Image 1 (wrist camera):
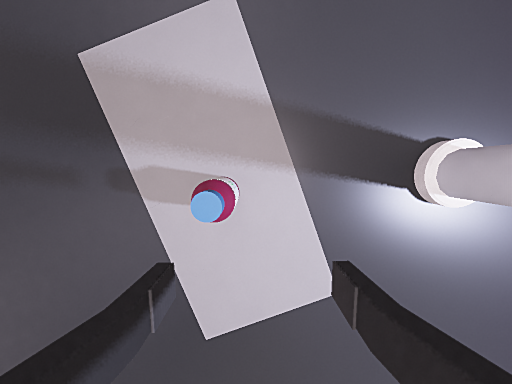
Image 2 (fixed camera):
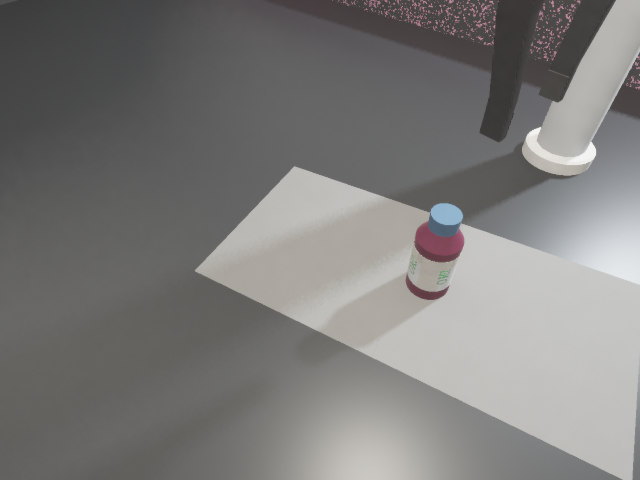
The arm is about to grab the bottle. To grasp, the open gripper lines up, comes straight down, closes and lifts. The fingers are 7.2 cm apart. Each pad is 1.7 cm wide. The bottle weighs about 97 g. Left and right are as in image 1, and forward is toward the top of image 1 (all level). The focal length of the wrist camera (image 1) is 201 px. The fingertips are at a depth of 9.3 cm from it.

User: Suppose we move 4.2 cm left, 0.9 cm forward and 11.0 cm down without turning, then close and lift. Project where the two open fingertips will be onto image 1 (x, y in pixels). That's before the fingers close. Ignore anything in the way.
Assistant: (174, 210) and (247, 209)

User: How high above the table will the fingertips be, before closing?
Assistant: 8.0 cm

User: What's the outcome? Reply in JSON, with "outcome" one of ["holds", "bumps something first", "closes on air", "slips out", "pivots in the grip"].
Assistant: {"outcome": "holds"}
